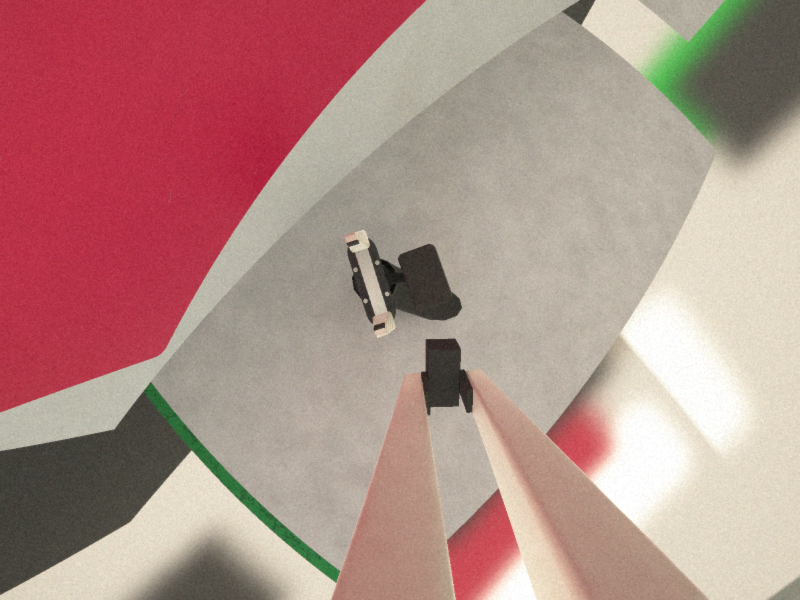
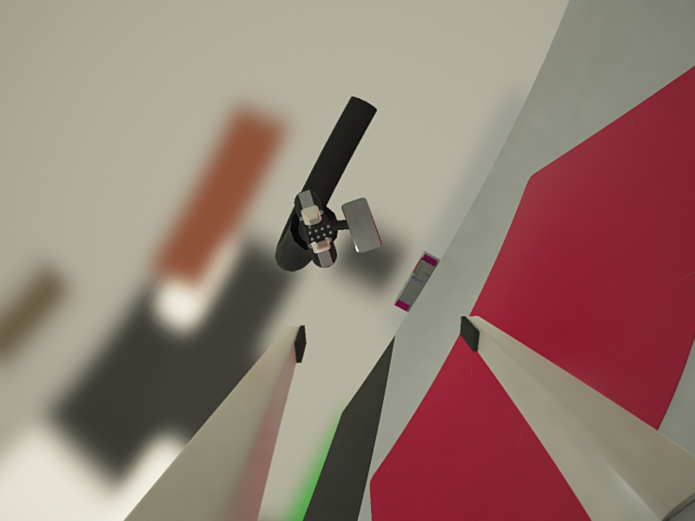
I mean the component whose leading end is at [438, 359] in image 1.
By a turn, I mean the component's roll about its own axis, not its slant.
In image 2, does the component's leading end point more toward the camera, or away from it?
toward
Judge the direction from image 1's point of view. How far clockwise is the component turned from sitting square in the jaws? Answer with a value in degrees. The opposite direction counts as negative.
2
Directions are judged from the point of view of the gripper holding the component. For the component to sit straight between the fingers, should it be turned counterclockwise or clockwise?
counterclockwise
